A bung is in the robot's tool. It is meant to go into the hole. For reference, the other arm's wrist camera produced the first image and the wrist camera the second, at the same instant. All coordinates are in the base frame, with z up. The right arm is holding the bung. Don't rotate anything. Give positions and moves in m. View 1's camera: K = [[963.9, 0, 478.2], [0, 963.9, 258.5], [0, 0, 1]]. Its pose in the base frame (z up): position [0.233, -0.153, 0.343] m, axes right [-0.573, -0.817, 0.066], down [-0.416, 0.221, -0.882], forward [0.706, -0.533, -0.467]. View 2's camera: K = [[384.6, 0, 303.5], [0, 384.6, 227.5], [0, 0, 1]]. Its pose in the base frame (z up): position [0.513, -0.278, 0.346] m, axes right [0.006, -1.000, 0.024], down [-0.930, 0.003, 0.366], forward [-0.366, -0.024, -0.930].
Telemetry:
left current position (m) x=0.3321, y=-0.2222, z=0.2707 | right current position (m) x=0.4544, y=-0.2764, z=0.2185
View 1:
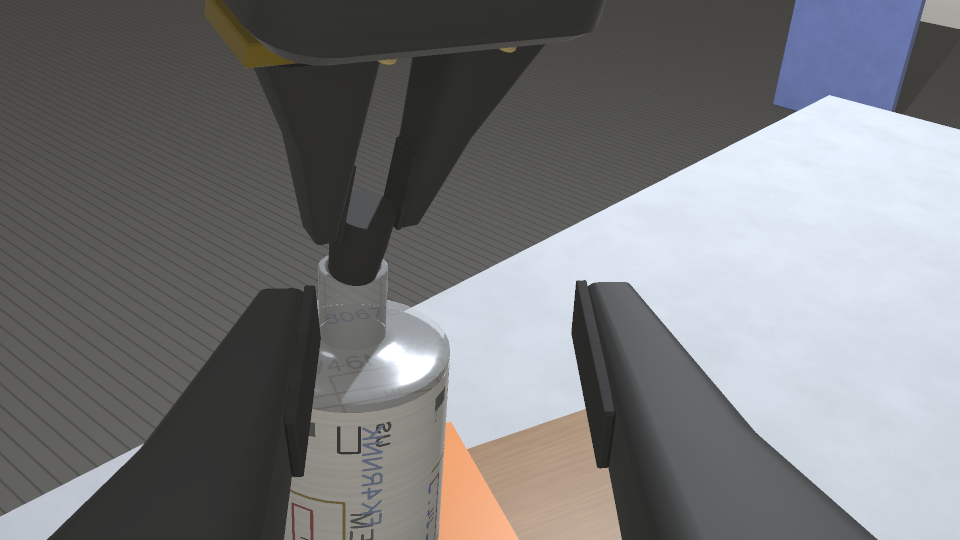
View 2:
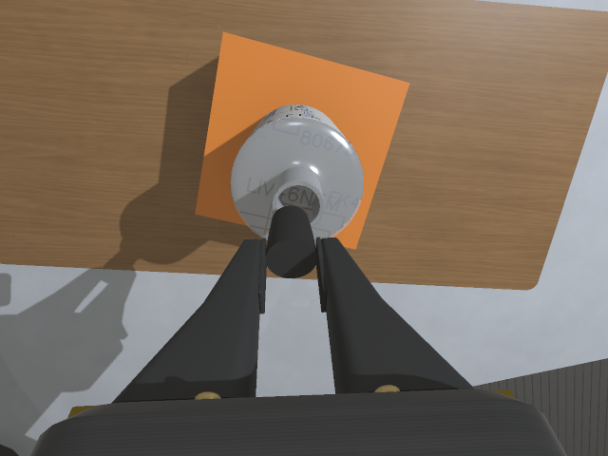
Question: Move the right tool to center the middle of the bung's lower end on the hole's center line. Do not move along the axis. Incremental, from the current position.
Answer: x=0.0055, y=-0.0032, z=0.0000
